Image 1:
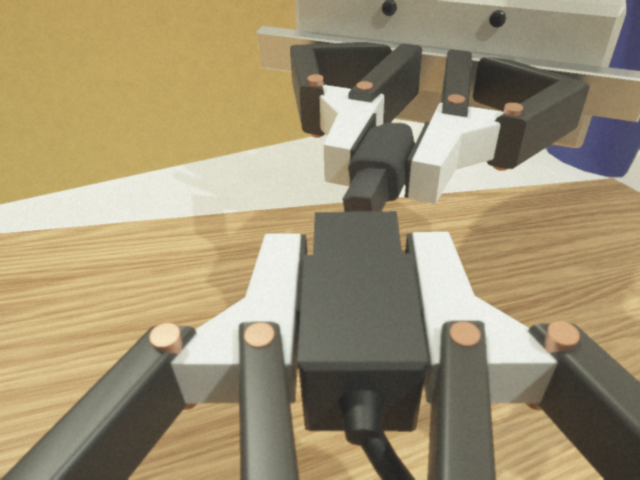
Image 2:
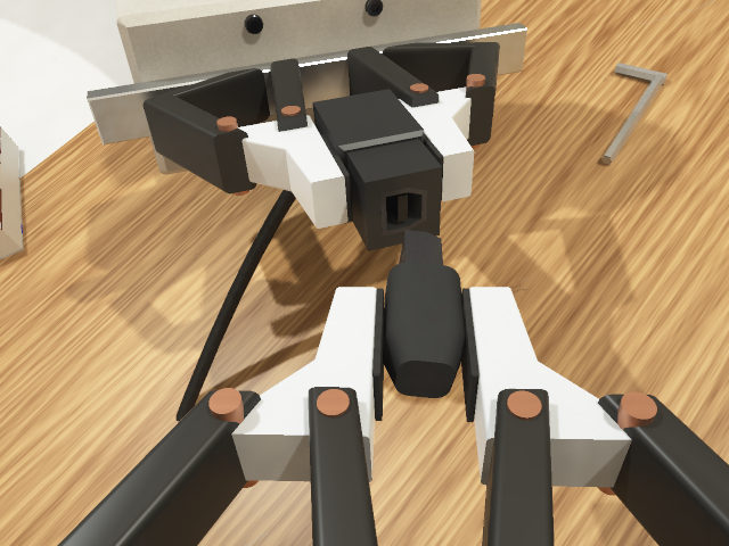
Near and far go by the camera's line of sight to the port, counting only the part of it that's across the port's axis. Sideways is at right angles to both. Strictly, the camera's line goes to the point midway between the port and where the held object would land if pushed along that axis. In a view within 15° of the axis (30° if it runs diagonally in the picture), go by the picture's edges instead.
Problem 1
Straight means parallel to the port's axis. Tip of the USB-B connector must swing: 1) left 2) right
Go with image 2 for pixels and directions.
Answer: 1
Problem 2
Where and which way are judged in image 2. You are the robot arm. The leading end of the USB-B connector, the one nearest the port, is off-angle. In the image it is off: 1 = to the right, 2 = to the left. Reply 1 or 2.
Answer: 1
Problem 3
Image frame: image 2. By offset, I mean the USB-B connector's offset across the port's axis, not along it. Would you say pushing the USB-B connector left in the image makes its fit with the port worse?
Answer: Yes
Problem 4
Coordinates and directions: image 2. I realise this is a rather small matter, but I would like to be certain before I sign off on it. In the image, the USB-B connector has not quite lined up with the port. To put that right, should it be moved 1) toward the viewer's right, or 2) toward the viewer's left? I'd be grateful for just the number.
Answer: 1
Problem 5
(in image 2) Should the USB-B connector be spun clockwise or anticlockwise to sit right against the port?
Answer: anticlockwise
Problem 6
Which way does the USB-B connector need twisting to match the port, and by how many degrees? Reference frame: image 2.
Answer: Counterclockwise, 8°
